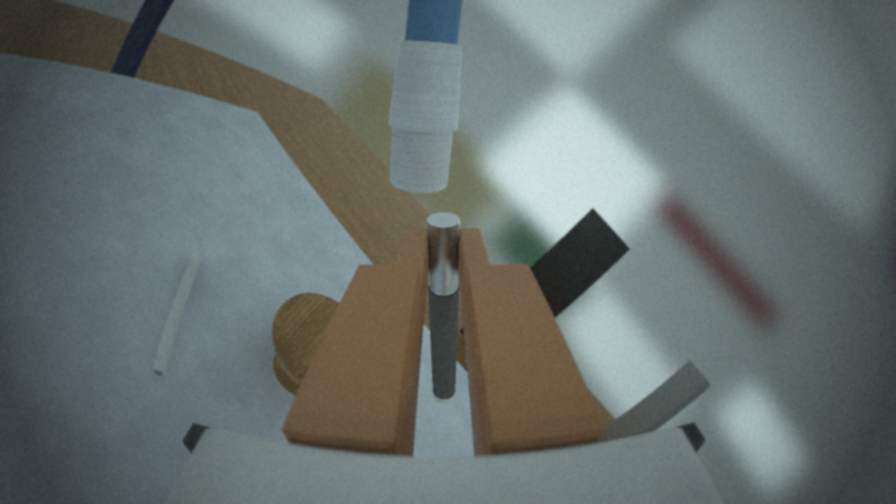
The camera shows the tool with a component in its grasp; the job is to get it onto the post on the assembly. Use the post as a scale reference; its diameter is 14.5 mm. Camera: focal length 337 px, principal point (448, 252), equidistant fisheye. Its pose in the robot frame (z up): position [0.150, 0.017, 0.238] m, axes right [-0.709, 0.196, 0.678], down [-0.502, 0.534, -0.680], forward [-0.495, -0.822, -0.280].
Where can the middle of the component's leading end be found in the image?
(418, 182)

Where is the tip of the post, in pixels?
(443, 219)

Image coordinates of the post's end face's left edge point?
(427, 219)

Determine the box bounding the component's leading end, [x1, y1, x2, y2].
[390, 172, 446, 193]

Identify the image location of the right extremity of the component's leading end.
(446, 184)

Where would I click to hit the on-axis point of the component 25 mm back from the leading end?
(423, 123)

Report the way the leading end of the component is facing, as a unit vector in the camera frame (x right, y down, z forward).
[-0.10, 0.83, 0.54]

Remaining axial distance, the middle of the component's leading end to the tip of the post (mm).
18.1 mm

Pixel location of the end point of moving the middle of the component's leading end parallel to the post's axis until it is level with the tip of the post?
(420, 220)

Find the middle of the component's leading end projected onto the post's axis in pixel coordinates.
(443, 181)

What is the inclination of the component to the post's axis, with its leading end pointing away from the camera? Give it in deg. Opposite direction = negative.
0

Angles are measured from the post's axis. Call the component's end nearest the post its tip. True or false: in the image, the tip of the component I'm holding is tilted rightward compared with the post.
False

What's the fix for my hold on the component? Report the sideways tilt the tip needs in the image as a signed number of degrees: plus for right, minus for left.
6°

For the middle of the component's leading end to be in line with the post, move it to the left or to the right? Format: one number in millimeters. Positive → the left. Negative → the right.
-10.3

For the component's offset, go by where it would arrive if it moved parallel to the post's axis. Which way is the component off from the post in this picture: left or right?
left

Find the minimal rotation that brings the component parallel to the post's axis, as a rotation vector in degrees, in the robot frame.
[1, 6, -1]

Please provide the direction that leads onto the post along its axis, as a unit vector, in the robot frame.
[-0.69, 0.00, -0.73]
